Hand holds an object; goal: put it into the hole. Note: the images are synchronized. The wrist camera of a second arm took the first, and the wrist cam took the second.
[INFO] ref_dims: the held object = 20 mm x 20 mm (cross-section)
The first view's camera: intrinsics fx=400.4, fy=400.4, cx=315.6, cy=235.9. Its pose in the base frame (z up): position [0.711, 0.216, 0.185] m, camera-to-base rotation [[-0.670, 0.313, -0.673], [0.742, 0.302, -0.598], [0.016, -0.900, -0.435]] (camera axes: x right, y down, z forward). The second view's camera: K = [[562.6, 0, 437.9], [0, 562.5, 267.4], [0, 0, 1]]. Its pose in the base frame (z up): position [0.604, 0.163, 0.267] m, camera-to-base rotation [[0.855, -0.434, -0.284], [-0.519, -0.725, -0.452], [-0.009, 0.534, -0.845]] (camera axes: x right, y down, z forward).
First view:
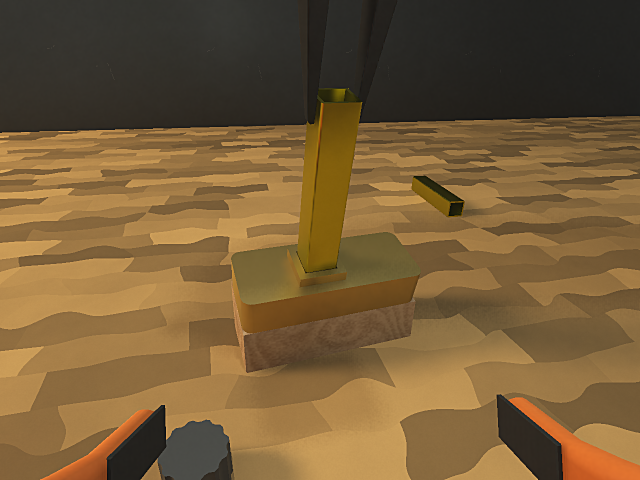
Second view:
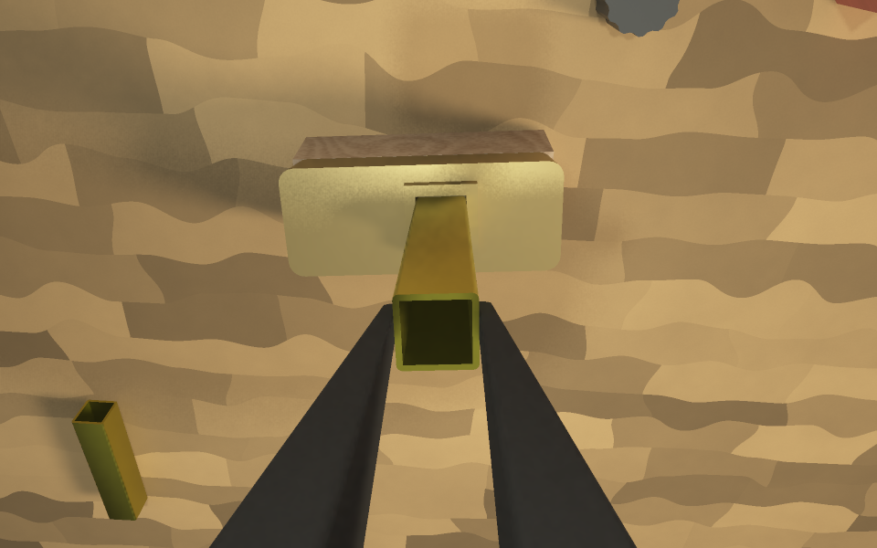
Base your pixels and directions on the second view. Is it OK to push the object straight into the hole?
Yes. It's lined up and straight, so guide it straight in.
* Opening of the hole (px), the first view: (316, 259)
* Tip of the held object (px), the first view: (316, 259)
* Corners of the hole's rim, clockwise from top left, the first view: (296, 251), (326, 247), (337, 268), (305, 273)
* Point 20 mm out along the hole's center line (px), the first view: (319, 234)
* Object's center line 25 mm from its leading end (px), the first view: (320, 227)
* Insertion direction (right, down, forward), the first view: [-0.09, 0.79, 0.61]
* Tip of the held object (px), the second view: (441, 220)
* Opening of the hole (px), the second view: (441, 220)
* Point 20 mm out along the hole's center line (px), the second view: (440, 234)
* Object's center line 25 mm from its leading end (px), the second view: (440, 238)
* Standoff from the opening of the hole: 0.2 mm
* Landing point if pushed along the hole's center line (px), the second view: (441, 220)
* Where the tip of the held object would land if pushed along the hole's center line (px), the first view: (316, 259)
